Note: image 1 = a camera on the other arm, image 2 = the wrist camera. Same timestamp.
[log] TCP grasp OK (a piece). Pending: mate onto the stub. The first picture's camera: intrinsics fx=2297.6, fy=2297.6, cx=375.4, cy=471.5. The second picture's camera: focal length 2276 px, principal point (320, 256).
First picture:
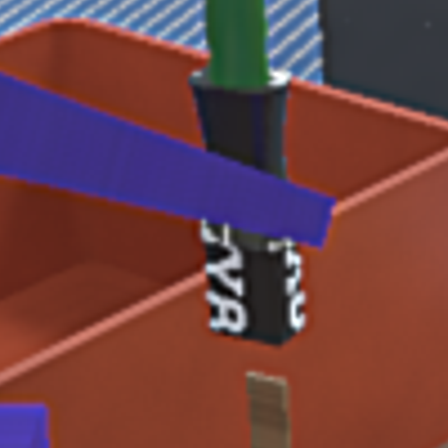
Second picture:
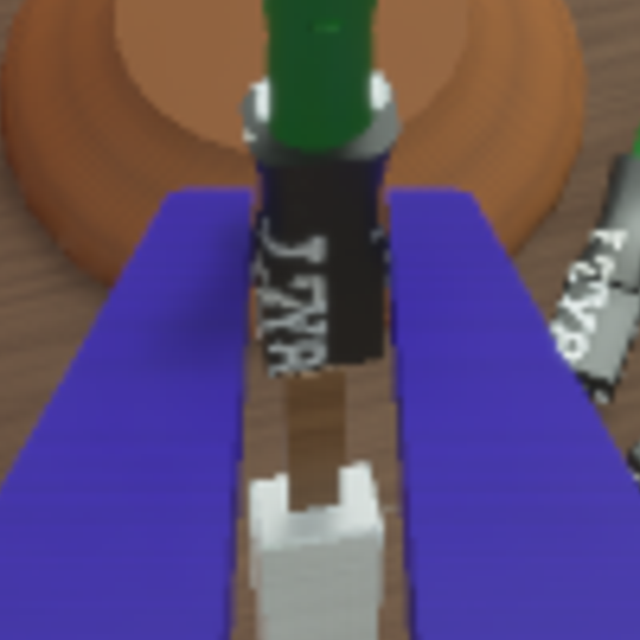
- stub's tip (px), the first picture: (266, 377)
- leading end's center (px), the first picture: (257, 331)
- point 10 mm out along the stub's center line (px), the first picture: (261, 307)
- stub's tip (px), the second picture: (314, 368)
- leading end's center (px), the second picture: (320, 342)
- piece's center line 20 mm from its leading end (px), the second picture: (320, 217)
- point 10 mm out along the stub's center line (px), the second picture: (314, 311)
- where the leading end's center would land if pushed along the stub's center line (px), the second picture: (320, 384)
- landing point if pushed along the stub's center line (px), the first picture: (261, 384)
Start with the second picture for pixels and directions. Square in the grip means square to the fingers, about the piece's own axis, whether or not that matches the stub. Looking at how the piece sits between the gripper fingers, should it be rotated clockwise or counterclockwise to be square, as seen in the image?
Clockwise
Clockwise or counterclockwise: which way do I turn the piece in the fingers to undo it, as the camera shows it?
clockwise
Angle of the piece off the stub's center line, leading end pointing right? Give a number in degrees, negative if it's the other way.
0
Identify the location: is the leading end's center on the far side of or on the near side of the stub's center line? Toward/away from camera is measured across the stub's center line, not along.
near side
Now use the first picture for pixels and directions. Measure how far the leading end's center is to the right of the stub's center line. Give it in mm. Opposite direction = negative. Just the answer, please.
-0.8
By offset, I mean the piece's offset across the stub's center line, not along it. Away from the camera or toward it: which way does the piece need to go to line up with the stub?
away
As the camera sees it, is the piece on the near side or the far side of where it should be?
the near side
